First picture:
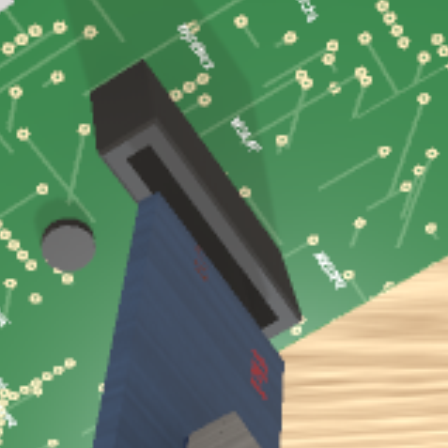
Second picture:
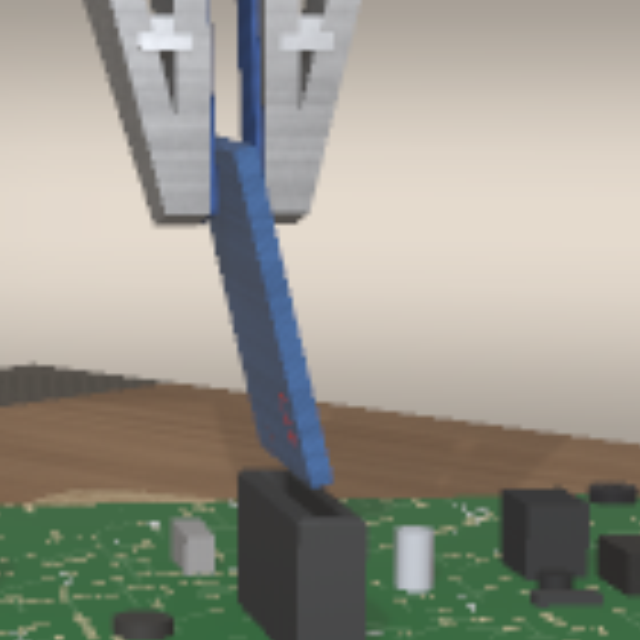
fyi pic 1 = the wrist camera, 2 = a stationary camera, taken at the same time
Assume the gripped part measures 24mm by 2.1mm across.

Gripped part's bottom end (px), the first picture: x=215, y=283
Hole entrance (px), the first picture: x=206, y=243
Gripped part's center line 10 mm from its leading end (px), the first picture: x=207, y=355
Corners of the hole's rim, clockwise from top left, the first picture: x=125, y=158, x=149, y=144, x=279, y=319, x=257, y=332
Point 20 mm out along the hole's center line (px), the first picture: x=237, y=368
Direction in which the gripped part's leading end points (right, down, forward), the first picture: [0.07, -0.70, 0.71]
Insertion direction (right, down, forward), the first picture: [-0.13, -0.60, 0.79]
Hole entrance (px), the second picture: x=299, y=492
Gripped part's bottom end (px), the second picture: x=295, y=464
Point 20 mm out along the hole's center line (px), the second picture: x=302, y=287
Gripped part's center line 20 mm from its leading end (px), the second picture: x=249, y=263
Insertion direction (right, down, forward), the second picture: [0.00, 0.99, 0.13]
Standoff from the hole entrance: 3.2 mm
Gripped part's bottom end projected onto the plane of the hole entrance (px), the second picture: x=295, y=497
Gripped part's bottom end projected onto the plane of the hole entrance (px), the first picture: x=211, y=265
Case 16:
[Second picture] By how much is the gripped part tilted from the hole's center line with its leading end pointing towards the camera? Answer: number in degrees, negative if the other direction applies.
-3
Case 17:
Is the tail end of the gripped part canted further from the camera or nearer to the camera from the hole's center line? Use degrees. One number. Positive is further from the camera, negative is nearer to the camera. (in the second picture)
-3
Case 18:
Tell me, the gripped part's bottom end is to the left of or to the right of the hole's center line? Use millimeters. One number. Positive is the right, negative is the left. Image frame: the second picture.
-0.4
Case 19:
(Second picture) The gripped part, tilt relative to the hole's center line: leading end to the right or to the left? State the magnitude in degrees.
13° right
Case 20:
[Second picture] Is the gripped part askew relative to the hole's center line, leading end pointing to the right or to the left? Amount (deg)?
13° right
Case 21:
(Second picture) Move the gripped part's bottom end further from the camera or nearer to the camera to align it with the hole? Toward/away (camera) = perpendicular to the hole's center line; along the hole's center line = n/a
Further
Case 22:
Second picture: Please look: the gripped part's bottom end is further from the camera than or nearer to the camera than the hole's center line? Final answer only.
Nearer
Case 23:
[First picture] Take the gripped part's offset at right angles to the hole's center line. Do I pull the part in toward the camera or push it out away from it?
Pull it in toward the camera, 2.7 mm.
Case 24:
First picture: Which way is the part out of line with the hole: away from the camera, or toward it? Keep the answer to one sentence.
It is out of line away from the camera.
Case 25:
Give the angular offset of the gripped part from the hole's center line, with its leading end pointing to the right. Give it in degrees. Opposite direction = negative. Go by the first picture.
13
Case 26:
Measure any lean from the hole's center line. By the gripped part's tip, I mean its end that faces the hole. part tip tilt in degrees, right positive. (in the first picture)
13
